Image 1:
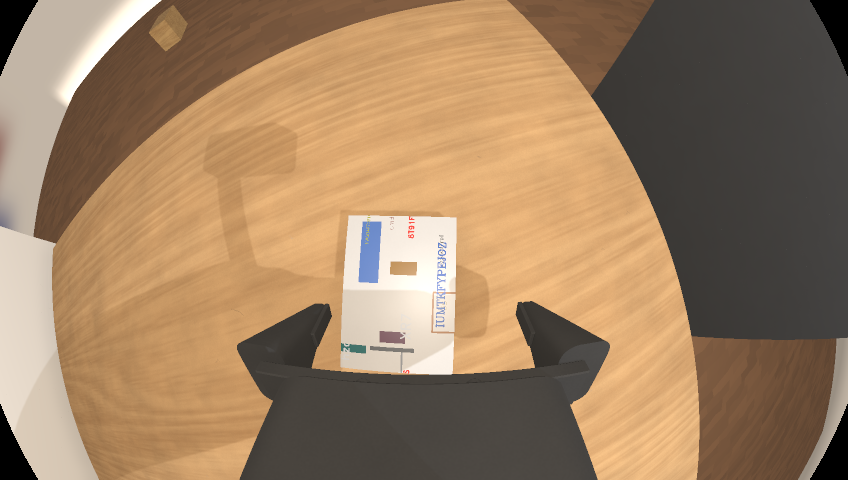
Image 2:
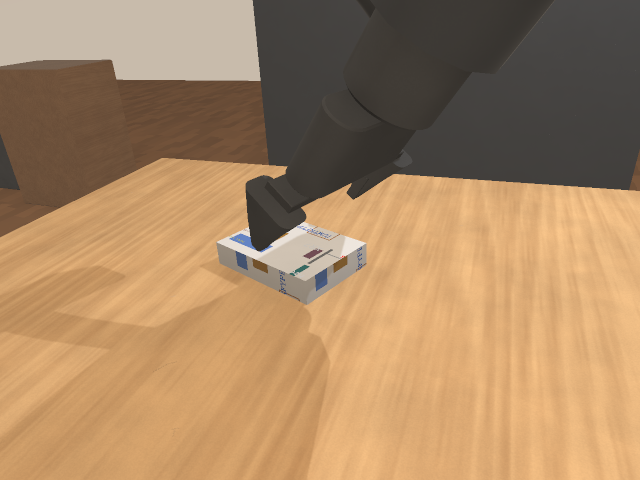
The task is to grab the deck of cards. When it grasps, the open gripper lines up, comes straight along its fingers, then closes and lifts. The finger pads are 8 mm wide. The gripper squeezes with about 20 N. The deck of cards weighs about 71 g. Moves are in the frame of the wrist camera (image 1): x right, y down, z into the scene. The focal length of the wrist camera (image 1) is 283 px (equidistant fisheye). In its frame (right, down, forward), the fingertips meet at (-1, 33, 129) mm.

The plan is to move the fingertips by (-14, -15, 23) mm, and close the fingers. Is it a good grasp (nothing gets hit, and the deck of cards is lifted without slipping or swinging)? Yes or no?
Yes
